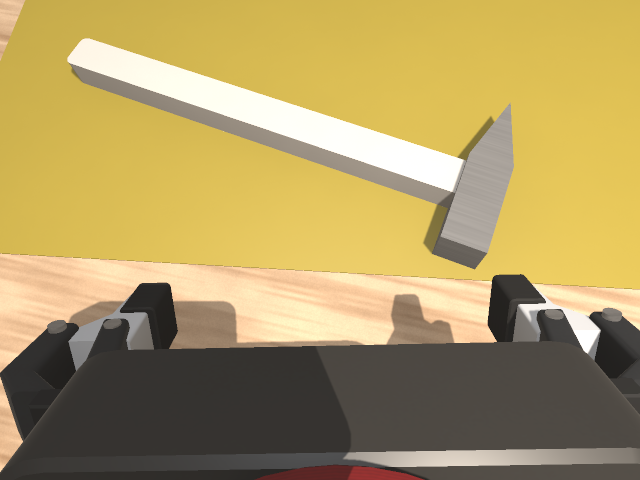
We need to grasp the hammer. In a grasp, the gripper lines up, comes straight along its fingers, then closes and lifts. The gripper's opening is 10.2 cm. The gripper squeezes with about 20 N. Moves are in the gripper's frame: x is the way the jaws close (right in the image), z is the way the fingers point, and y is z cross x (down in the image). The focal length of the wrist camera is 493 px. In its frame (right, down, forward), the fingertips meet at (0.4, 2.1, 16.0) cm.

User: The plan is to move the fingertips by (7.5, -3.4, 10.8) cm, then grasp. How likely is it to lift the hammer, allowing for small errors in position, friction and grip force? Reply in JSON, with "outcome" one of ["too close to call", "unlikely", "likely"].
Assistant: {"outcome": "unlikely"}

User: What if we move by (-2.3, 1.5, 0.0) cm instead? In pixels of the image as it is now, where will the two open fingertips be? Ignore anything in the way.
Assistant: (113, 349) and (416, 342)

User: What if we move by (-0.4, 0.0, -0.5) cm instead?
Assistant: (157, 316) and (481, 309)
